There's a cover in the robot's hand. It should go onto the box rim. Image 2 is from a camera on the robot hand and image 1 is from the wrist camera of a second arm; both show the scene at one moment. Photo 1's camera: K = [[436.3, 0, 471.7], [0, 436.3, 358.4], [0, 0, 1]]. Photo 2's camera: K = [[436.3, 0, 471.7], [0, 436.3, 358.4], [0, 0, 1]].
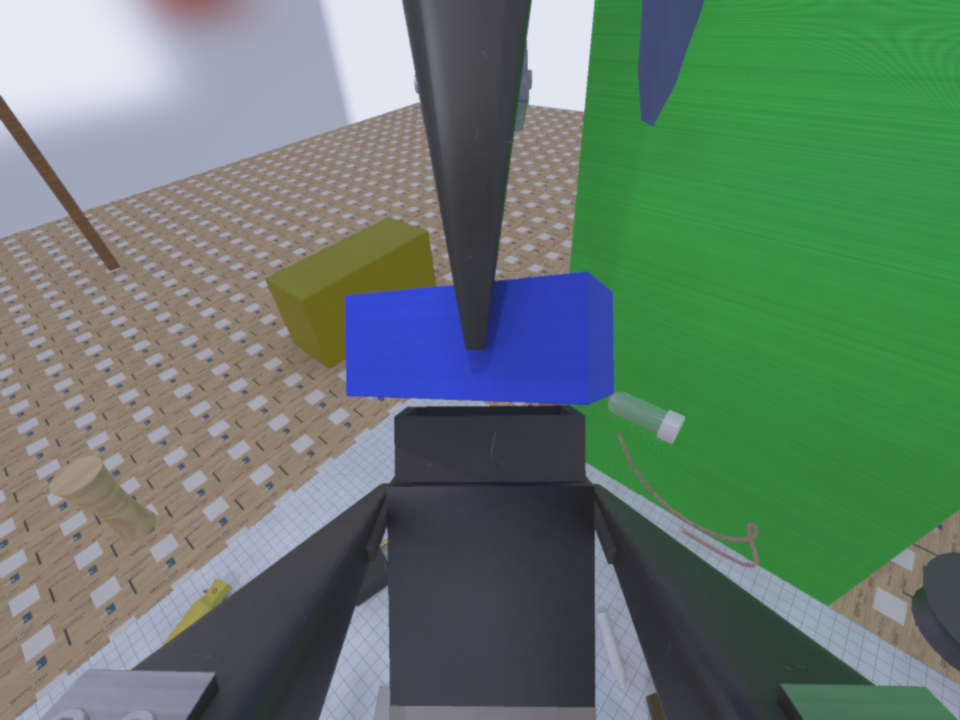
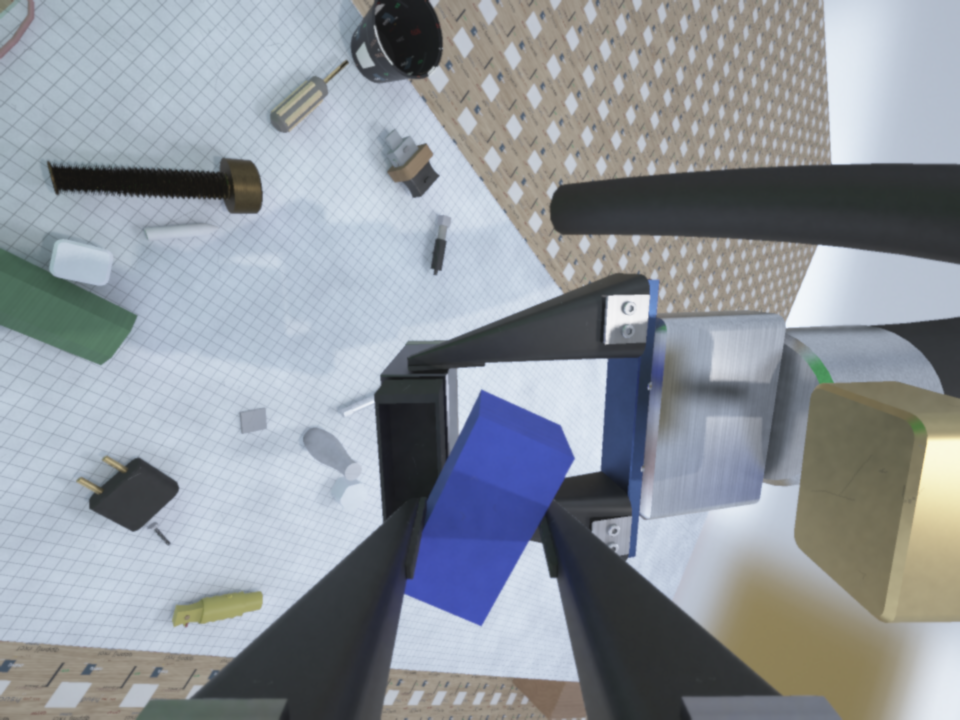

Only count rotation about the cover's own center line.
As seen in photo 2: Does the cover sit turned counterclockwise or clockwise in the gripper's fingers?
clockwise
